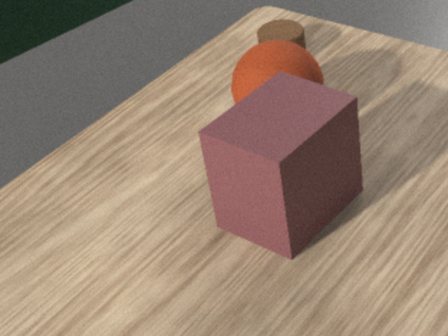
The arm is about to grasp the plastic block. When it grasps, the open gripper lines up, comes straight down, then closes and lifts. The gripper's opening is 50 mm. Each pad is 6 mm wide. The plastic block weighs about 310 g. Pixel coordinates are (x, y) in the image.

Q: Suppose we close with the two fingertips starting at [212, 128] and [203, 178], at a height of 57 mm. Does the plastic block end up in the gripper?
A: No.
